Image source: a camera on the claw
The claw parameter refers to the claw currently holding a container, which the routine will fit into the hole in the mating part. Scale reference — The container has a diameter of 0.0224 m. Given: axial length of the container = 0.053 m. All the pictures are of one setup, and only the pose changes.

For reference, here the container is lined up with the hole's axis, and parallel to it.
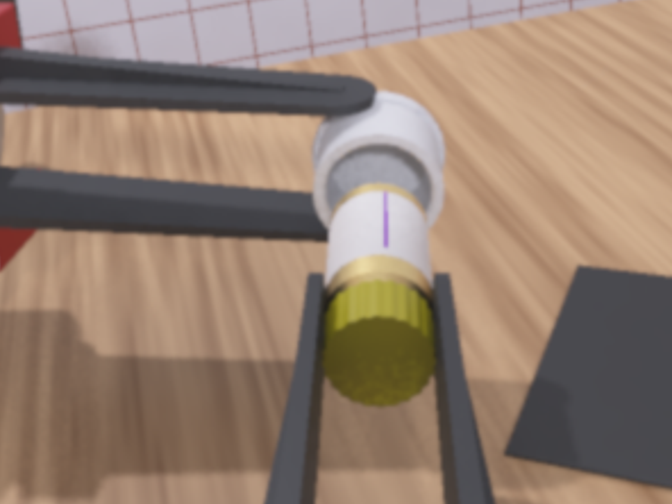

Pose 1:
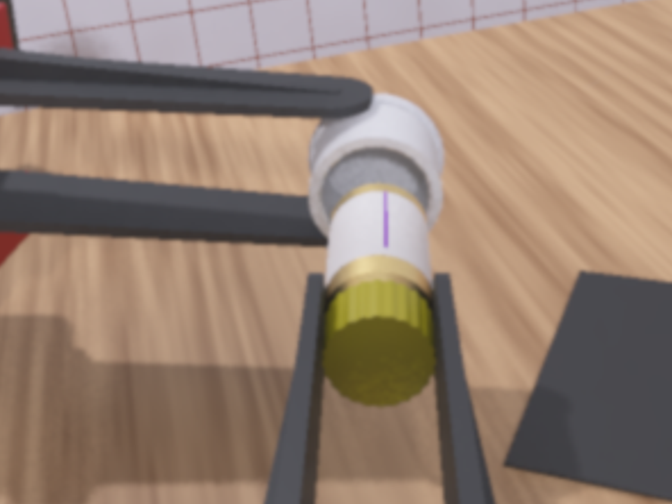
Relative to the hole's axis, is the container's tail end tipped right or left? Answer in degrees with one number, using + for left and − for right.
0

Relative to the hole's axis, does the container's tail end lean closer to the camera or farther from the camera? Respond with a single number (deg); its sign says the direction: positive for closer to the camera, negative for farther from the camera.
0
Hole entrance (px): [375, 198]
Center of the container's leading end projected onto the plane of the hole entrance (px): [378, 204]
